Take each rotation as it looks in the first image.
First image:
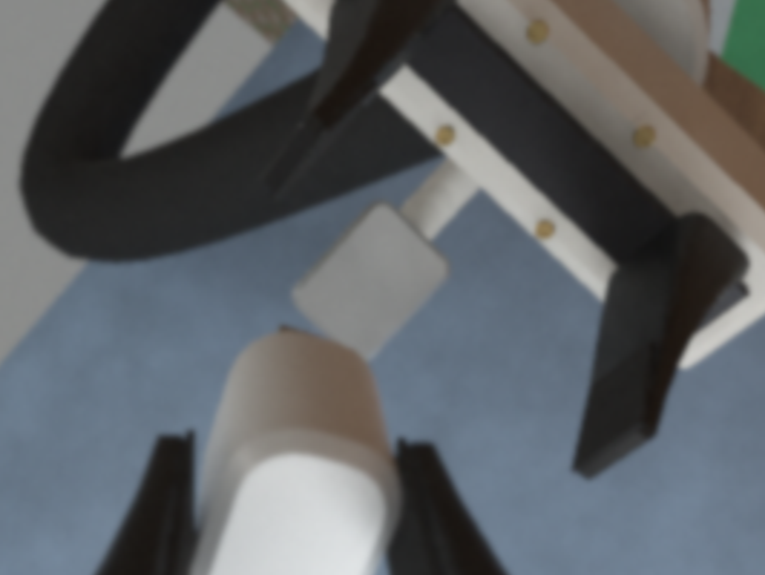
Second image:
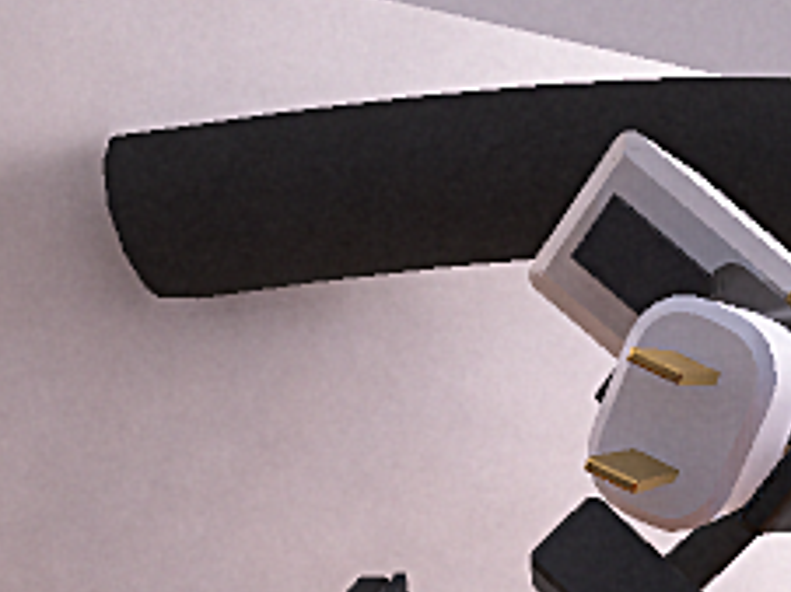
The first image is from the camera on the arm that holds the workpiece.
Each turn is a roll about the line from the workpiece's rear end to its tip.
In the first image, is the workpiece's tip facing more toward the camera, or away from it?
away

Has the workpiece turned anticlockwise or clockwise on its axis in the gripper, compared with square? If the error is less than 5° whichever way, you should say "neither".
clockwise
